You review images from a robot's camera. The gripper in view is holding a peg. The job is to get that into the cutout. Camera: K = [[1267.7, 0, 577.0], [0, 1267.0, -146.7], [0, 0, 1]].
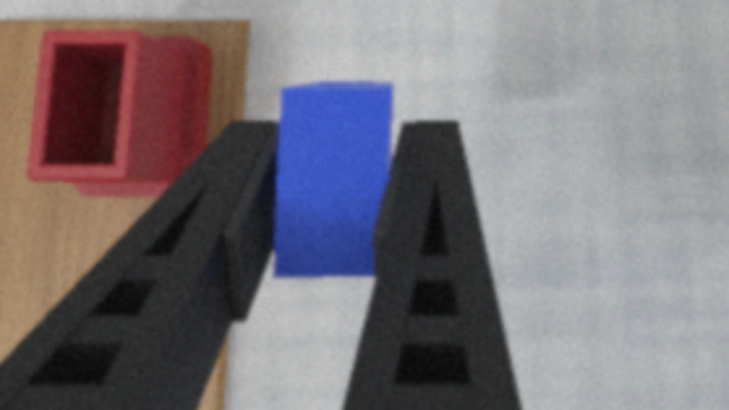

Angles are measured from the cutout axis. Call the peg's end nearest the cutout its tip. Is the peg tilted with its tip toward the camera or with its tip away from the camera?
It's tilted 9° with its tip away from the camera.

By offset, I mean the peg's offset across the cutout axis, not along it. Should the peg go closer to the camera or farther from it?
Farther

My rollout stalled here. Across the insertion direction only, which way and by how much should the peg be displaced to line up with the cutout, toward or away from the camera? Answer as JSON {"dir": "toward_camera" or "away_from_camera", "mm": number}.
{"dir": "away_from_camera", "mm": 40.0}

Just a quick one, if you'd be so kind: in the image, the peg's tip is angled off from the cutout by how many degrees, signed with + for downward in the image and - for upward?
-4°

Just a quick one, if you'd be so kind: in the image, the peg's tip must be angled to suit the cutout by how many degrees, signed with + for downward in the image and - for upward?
+4°
